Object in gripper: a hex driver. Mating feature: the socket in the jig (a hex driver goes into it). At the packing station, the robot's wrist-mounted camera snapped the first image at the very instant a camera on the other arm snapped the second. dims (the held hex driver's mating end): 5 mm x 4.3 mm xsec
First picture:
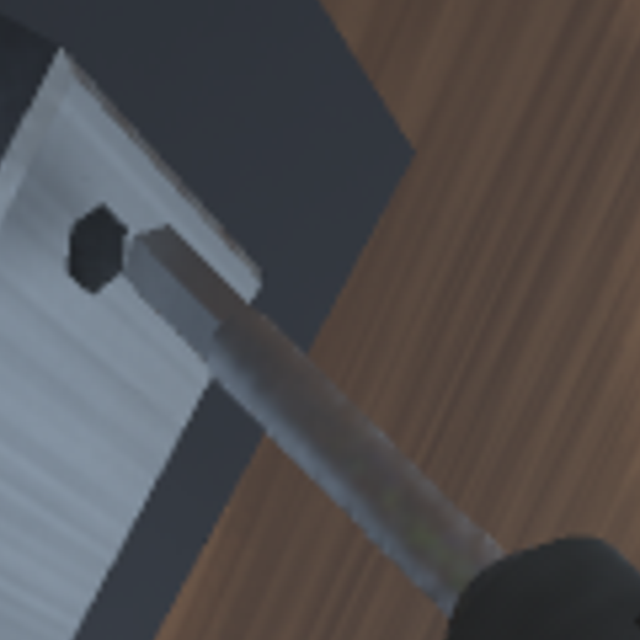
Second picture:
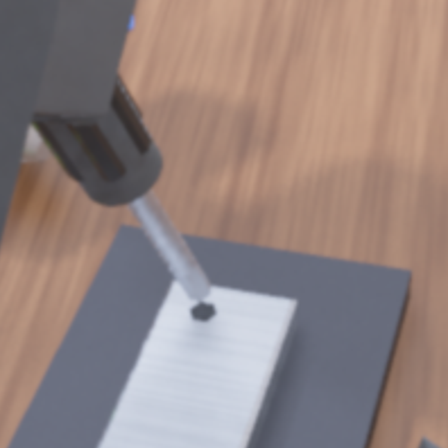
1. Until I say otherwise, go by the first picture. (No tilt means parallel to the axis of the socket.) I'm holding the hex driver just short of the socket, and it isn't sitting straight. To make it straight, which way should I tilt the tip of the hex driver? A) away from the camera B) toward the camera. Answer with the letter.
B
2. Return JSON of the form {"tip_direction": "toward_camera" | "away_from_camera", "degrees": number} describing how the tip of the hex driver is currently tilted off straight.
{"tip_direction": "away_from_camera", "degrees": 12}
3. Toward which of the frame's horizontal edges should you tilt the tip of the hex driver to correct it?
Toward the bottom edge
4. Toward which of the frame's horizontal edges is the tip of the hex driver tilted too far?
Toward the top edge
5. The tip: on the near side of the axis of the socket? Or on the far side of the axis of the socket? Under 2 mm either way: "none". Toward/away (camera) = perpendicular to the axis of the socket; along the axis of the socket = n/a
none
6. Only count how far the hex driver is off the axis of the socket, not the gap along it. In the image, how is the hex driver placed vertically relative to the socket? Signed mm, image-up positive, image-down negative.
+1 mm
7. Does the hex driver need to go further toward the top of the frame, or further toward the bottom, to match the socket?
Further toward the bottom
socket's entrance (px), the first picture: (97, 250)
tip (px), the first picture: (154, 260)
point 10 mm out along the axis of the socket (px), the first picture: (220, 319)
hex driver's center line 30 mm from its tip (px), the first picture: (434, 543)
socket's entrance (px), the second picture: (203, 311)
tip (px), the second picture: (200, 292)
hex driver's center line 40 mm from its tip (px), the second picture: (121, 169)
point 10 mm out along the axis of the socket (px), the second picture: (198, 276)
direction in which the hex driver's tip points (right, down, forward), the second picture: [0.28, 0.50, 0.82]
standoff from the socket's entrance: 4 mm
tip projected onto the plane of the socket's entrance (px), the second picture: (202, 307)
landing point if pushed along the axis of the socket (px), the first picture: (101, 230)
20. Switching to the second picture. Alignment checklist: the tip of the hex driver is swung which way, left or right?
right
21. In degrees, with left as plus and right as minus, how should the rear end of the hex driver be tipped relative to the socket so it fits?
-14°
